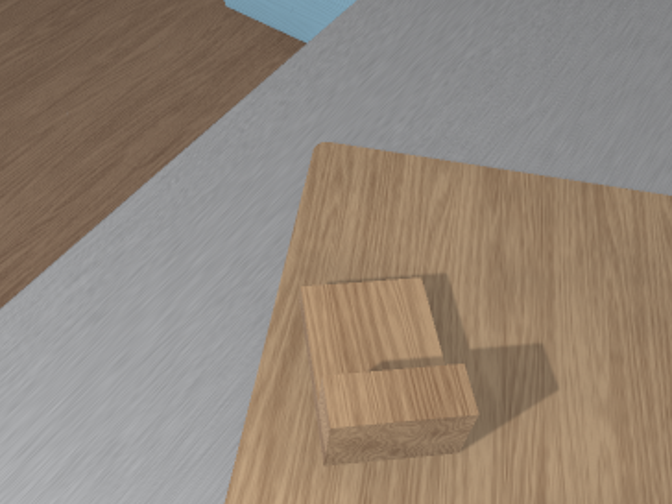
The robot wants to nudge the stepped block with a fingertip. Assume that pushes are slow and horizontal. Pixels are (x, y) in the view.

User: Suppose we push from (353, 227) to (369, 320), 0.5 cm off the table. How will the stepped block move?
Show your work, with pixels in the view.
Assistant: In the view, it goes mostly down.
The center of mass is at (381, 378). Projected to the push's height, it's at (379, 387).
The push's line passes through the center of mass.
Pushing down, through the center of mass, slides it with almost no turn.
Answer: It slides along with almost no turn.
